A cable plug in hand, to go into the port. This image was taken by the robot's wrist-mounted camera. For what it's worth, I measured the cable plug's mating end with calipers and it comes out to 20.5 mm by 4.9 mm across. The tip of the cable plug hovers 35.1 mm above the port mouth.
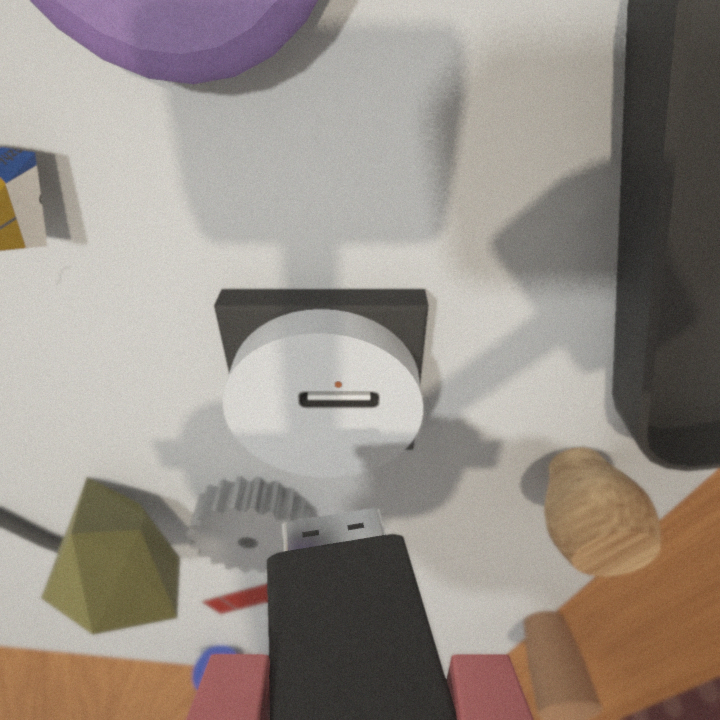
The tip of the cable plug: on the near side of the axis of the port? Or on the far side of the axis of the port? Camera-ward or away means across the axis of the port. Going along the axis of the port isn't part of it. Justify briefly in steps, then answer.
Leading end at (331, 521), port at (338, 399)
Gap along the axis ≈ 35.1 mm
Pushed straight in, it lands at (337, 404)
Its miss has a component of 5.0 px to the far side
Scale that way ≈ 2.75 px/mm
Offset = 5.0 / 2.75 = 1.8 mm
Answer: far side

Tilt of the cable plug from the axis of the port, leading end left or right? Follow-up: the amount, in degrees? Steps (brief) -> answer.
Leading end at (331, 521)
30 mm back along its center line: (356, 679)
If it were straight, that would be at (322, 688)
The difference has a component of 33.3 px right
At about 6.32 px/mm, that's 33.3 / 6.32 = 5.3 mm
Its tail end leans asin(5.3 / 30) = 10° that way, so its leading end points left
Answer: 10° left

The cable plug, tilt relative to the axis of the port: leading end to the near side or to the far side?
far side

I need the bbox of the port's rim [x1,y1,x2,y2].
[299, 392, 378, 407]

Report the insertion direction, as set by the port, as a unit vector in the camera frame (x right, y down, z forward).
[0.00, -0.62, 0.79]

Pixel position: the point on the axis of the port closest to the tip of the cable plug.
(332, 516)
